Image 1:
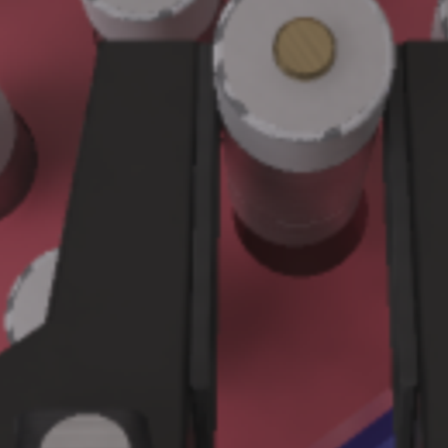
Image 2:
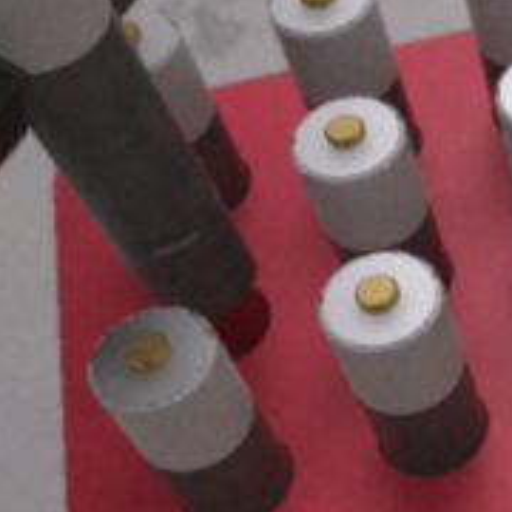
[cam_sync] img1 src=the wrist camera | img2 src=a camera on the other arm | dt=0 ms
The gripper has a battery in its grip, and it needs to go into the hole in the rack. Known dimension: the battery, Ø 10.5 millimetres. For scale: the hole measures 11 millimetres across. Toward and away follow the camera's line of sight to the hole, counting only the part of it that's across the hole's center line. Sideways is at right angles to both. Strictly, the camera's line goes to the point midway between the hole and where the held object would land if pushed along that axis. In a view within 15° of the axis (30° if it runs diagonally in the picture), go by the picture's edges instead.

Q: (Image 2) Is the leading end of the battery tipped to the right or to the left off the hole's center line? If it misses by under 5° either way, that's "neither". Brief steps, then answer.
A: Leading end at [205, 280]
30 mm back along its center line: [65, 60]
If it were straight, that would be at [74, 57]
The difference has a component of 9.2 px to the left
At about 13.13 px/mm, that's 9.2 / 13.13 = 0.7 mm
Its tail end leans asin(0.7 / 30) = 1° that way, so its leading end points to the right
So: neither

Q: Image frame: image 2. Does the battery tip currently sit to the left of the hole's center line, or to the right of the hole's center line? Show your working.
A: Leading end at [205, 280], hole at [217, 322]
Gap along the axis ≈ 7.2 mm
Pushed straight in, it lands at [229, 322]
Its miss has a component of 10.2 px to the right
Scale that way ≈ 10.15 px/mm
Offset = 10.2 / 10.15 = 1.0 mm
So: Right
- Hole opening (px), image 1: [300, 210]
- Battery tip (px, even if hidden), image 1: [294, 180]
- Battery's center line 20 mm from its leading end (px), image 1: [298, 131]
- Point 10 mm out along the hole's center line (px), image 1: [300, 188]
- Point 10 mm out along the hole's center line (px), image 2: [182, 263]
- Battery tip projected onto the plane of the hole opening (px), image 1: [295, 196]
